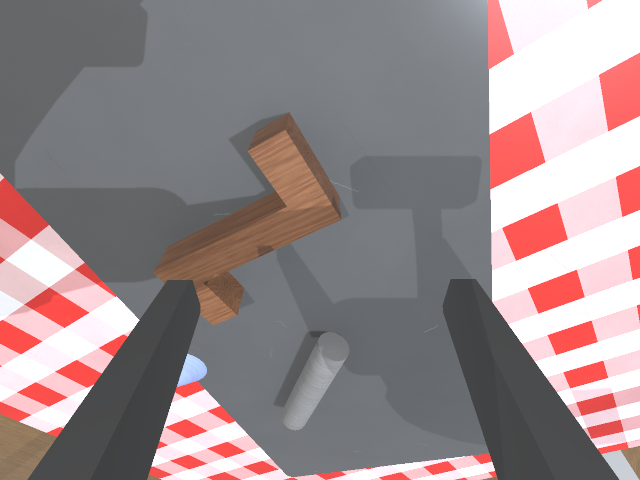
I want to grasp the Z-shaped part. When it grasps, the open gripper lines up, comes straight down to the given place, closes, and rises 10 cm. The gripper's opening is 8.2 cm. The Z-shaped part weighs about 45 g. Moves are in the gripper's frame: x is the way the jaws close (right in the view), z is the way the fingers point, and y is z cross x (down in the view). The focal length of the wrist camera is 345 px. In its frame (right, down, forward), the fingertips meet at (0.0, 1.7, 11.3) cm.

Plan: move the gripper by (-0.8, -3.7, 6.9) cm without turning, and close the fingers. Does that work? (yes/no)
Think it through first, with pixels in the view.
Open fingertips: (205, 113) and (398, 112)
Their height above the table: 1.4 cm
Way in: clear.
The fingers overlap it by 0.9 cm from their tips.
They only catch its edge, so the first finger pushes it aside.
Answer: no
